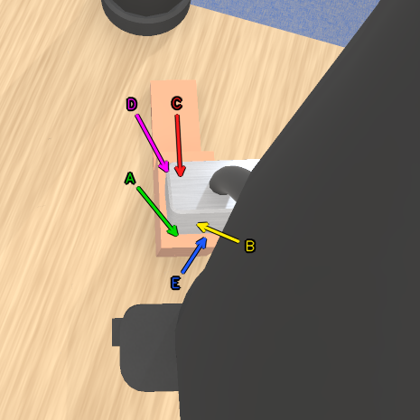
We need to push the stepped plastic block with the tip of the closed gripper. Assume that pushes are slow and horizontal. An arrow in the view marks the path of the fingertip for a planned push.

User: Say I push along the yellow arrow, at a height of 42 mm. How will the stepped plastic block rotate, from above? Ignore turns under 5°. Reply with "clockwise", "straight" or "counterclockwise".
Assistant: clockwise
